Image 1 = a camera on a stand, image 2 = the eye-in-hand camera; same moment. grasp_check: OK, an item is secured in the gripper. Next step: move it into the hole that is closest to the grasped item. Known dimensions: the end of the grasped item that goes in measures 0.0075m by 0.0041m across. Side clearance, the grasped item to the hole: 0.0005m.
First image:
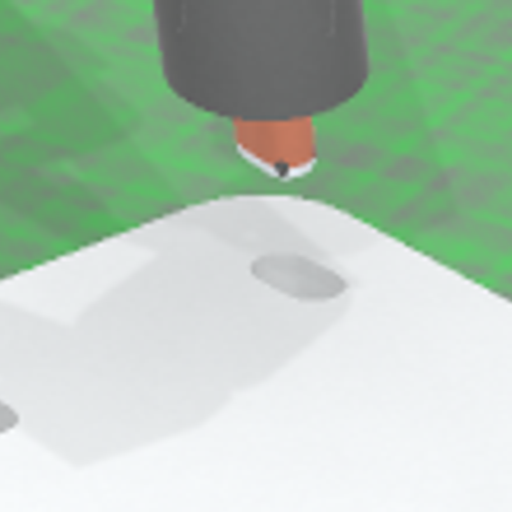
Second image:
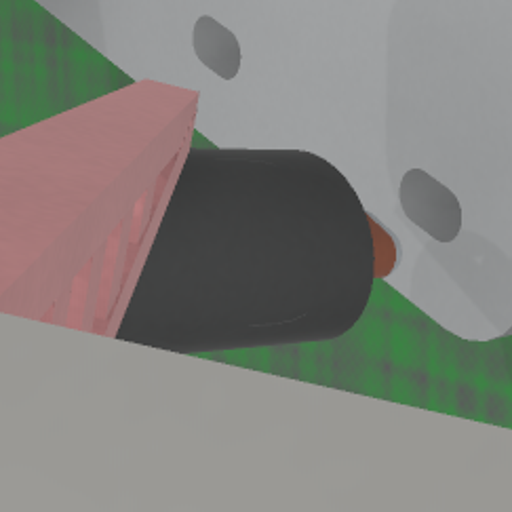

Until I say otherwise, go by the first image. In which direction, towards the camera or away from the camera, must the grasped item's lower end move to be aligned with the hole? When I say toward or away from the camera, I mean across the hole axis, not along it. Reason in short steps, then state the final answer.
The first image: tip at [277, 157], hole at [298, 276]
The second image: tip at [376, 242], hole at [430, 205]
Let g be the gap along the axis, d the offset away from the first image's camera, and s the offset to the right in the first image
s ≈ -1.4 mm
In the first image it looks 8.9 mm out along the axis: 0.88 g + 0.47 d = 8.9
In the second image it looks 2.4 mm across the axis (down is positive): 0.96 d + 0.27 s = 2.4
Solving: g = 8.6 mm, d = 2.9 mm
Answer: towards
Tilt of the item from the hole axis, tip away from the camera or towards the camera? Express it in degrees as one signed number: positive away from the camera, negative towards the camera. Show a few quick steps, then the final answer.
If it were straight, the item would be seen about 63° from end-on
It's seen about 59° from end-on
Its back end leans 63 - 59 = 4° towards the camera, so its tip points away from the camera
Answer: 4
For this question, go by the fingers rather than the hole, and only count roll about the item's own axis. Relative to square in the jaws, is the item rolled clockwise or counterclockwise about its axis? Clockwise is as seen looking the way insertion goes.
clockwise
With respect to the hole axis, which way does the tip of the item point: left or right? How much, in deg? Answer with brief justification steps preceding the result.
Tip at [277, 157]
10 mm back along its center line: [262, 42]
If it were straight, that would be at [275, 36]
The difference has a component of 13.0 px left
At about 13.43 px/mm, that's 13.0 / 13.43 = 1.0 mm
Its back end leans asin(1.0 / 10) = 6° that way, so its tip points right
Answer: right, 6°
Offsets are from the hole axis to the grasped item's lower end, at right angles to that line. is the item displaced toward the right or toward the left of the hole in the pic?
toward the left
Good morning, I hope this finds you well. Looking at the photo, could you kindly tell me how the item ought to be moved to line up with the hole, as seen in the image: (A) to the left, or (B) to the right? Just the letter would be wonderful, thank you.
B
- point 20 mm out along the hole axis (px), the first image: [294, 35]
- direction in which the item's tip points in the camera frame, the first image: [0.04, 0.74, 0.67]
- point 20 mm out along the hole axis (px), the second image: [246, 234]
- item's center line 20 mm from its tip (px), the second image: [183, 249]
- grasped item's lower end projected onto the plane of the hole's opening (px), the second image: [450, 229]
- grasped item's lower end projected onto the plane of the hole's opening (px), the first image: [279, 258]
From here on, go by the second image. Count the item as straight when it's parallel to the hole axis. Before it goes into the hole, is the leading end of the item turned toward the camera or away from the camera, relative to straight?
away
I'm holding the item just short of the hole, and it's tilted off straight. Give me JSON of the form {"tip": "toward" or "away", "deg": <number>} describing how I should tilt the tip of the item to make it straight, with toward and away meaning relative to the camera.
{"tip": "toward", "deg": 4}
